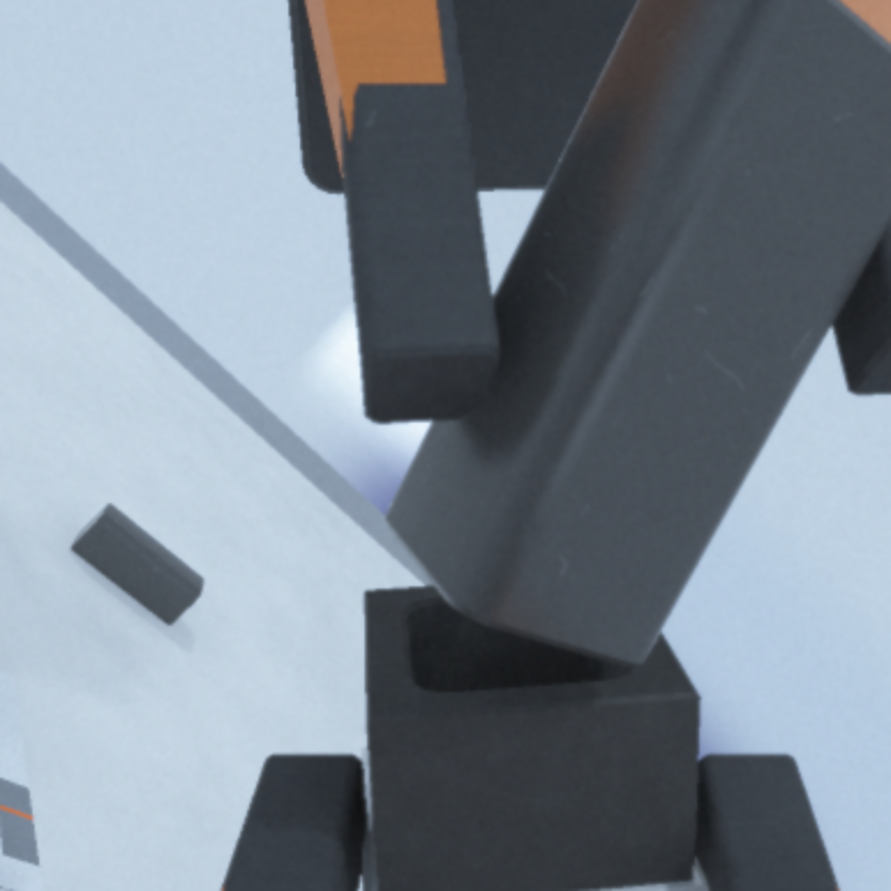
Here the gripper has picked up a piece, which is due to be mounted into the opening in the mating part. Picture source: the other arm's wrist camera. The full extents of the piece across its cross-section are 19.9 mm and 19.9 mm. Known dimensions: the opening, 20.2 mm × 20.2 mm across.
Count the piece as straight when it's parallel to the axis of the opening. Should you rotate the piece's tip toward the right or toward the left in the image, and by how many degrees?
Toward the right, 28°

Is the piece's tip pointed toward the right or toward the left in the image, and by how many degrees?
Toward the left, 28°

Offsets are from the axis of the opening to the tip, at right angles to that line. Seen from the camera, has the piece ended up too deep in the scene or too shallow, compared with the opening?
Too shallow

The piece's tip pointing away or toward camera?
toward

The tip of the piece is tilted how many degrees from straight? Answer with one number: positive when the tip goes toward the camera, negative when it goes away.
+7°
